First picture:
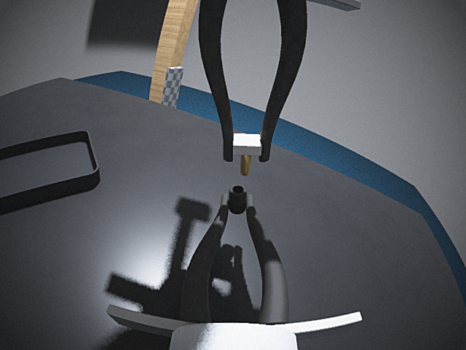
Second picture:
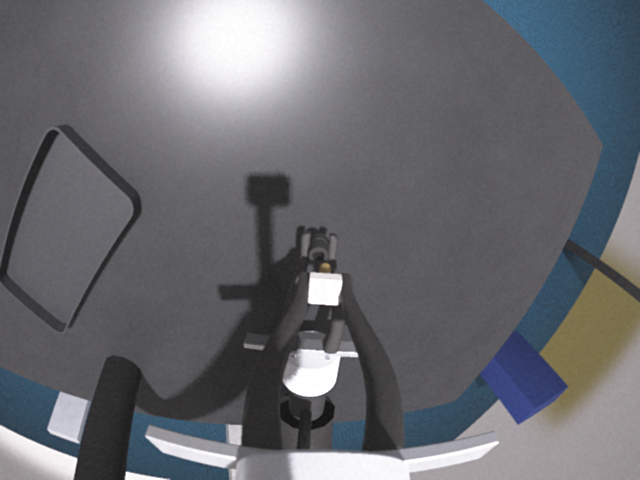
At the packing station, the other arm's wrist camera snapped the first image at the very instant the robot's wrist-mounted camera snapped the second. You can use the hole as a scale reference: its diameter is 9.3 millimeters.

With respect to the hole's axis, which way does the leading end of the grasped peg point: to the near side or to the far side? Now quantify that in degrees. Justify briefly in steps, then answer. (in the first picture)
Leading end at [244, 175]
30 mm back along its center line: [247, 140]
If it were straight, that would be at [246, 141]
The difference has a component of 0.6 px to the far side
At about 0.64 px/mm, that's 0.6 / 0.64 = 0.9 mm
Its tail end leans asin(0.9 / 30) = 2° that way, so its leading end points to the near side
So: Near side, 2°
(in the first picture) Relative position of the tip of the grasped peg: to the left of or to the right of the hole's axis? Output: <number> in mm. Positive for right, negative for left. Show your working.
Leading end at [244, 175], hole at [238, 189]
Gap along the axis ≈ 13.8 mm
Pushed straight in, it lands at [244, 188]
Its miss has a component of 6.0 px right
Scale that way ≈ 1.21 px/mm
Offset = 6.0 / 1.21 = 5.0 mm
So: 5.0
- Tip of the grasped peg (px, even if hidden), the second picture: [325, 265]
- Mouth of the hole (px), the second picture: [318, 256]
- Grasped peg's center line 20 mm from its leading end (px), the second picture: [324, 282]
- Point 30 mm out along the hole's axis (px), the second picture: [317, 280]
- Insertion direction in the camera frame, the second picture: [0.03, -0.49, 0.87]
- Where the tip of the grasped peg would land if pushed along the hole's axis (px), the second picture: [325, 255]
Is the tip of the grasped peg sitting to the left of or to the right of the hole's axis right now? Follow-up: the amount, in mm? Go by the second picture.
Right, 5.0 mm
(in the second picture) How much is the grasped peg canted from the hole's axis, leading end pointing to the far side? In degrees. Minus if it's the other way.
2
